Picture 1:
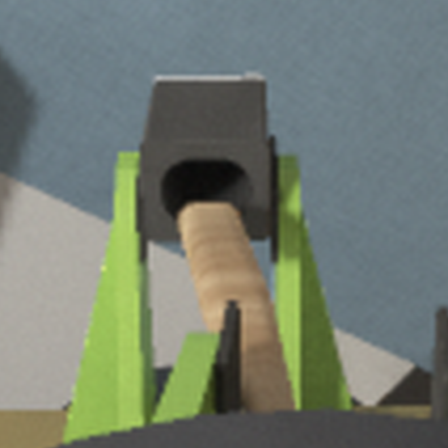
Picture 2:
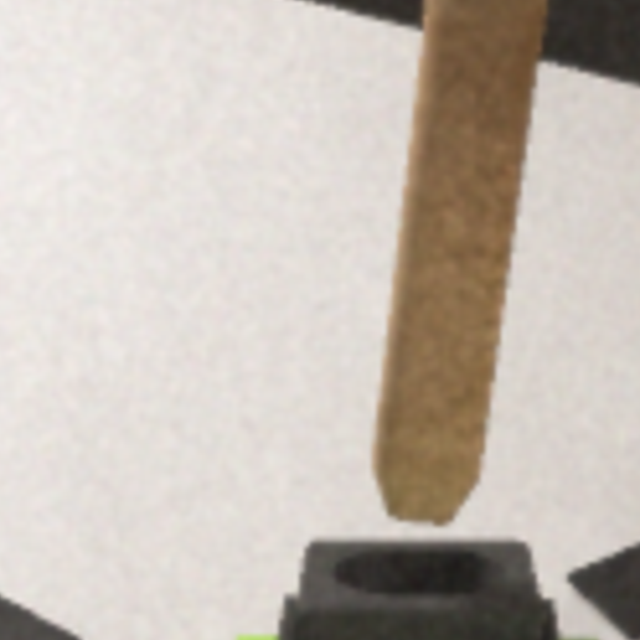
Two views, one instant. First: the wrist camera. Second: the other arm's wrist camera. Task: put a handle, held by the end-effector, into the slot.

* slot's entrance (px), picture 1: x=206, y=192
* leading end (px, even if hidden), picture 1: x=206, y=213
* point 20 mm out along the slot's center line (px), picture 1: x=203, y=239
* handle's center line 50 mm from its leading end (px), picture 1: x=246, y=335
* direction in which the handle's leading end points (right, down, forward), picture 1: [-0.19, -0.35, 0.92]
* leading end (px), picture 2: x=419, y=518
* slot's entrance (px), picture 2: x=418, y=571
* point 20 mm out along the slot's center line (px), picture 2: x=420, y=340
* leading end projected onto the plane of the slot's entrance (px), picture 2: x=418, y=577
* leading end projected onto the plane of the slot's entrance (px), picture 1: x=207, y=201

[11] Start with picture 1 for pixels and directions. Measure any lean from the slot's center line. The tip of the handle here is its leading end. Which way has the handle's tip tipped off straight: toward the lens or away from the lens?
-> Away from the lens, by 4°.

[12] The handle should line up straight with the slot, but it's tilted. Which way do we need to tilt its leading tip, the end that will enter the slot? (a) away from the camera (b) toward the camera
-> b

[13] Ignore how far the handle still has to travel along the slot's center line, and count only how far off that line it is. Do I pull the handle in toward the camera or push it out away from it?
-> Pull it in toward the camera, 1.6 mm.

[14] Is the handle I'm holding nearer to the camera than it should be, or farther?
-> It's farther than it should be.

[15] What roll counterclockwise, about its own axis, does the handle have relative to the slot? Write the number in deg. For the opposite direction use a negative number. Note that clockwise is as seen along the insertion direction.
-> -1

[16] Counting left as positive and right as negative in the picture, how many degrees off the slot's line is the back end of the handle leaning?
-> -7°

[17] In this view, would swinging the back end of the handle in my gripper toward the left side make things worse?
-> No

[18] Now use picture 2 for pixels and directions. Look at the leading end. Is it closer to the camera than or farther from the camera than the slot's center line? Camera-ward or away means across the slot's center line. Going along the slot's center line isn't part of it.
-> closer

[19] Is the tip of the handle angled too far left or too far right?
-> Too far left
